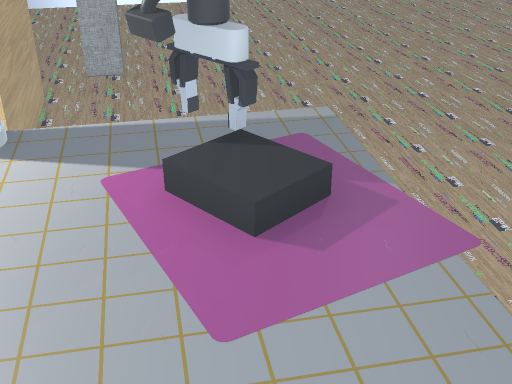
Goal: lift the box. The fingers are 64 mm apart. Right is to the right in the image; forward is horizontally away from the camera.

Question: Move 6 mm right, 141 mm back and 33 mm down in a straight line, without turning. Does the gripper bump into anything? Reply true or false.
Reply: true
